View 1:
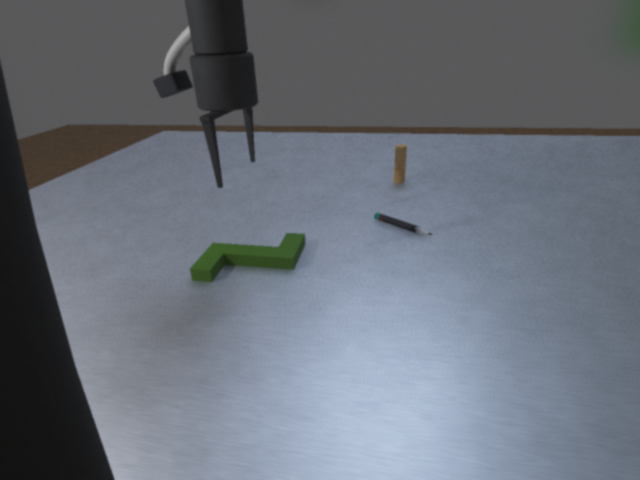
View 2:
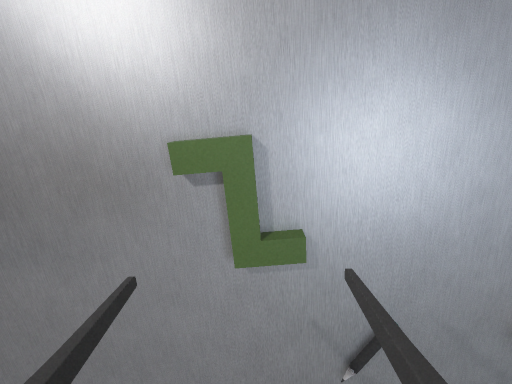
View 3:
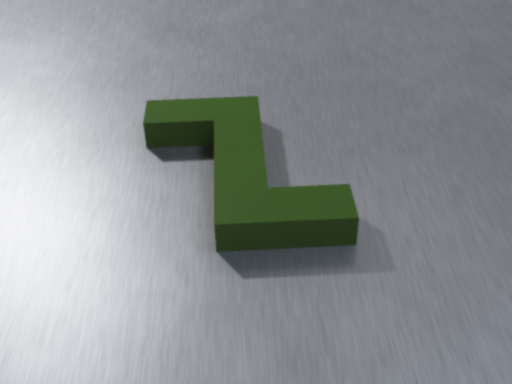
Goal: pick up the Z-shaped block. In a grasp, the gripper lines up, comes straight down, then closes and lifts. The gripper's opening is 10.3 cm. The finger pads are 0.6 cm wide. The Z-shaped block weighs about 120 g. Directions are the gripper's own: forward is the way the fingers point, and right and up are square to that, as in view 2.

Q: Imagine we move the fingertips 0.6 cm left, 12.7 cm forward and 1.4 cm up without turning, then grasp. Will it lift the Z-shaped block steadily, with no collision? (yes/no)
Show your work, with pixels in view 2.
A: Open fingertips: [189, 186] and [293, 182]
Their height above the table: 0.7 cm
Way in: clear.
The fingers overlap it by 1.2 cm from their tips.
Width at the pads: 2.9 cm
Once gripped, the pads press on it head-on.
Weight: about 120 g
Center of mass: [242, 204], 2.0 cm horizontally from the middle of where it's gripped
The pads can hold that.
Answer: yes
